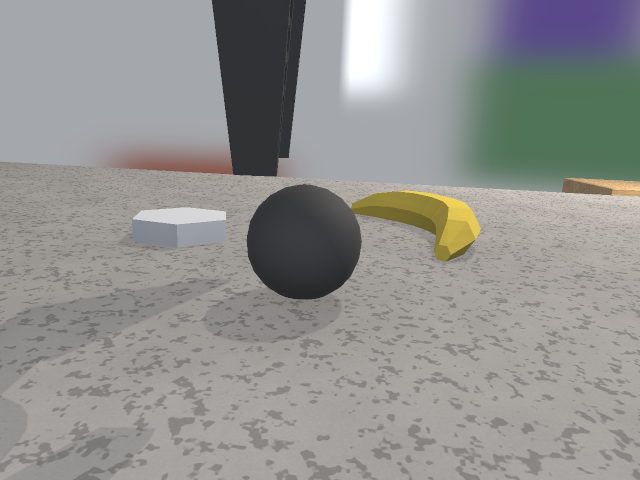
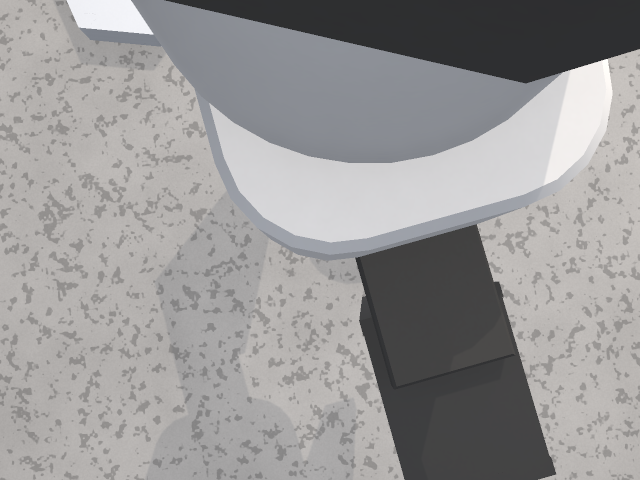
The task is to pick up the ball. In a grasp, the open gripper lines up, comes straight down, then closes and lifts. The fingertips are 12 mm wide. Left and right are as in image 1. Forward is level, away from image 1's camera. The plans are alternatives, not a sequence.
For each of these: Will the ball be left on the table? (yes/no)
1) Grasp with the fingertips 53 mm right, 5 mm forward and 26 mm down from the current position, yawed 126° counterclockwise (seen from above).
yes
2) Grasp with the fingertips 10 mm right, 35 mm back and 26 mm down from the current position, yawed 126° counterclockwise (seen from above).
yes
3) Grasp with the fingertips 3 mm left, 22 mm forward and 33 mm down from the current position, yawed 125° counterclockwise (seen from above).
yes
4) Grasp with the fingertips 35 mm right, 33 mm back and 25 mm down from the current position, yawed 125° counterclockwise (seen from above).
yes
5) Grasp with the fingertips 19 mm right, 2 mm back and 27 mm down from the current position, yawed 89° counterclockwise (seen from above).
no
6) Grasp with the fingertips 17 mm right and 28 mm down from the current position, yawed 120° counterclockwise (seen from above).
no
